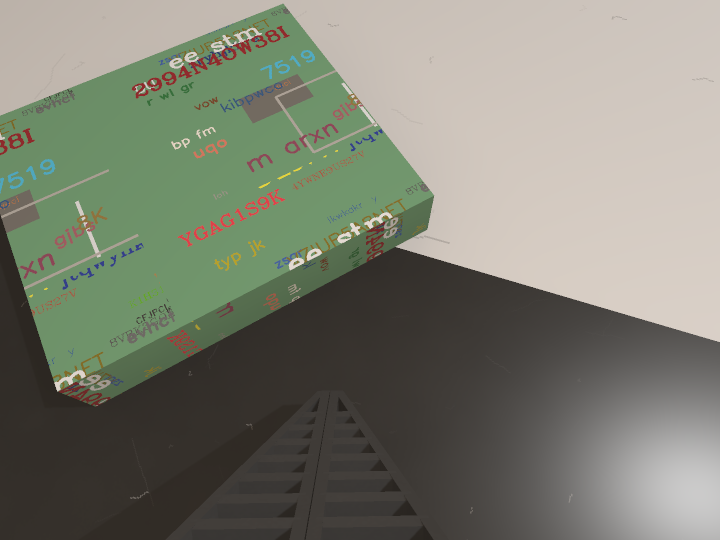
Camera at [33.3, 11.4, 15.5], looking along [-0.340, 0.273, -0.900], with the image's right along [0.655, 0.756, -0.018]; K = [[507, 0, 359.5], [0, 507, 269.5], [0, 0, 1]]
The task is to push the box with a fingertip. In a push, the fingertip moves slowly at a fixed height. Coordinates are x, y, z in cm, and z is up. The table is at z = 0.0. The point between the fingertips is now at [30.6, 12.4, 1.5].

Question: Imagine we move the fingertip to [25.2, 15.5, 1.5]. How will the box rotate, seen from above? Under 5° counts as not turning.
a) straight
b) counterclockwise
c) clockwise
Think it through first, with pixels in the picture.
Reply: The push goes from [331, 405] to [300, 213].
In the picture, it goes mostly up.
The center of mass is at [201, 178]. Projected to the push's height, it's at [198, 170].
The push's line passes right of the center of mass.
Pushing up, right of the center of mass, turns it counterclockwise.
Answer: b
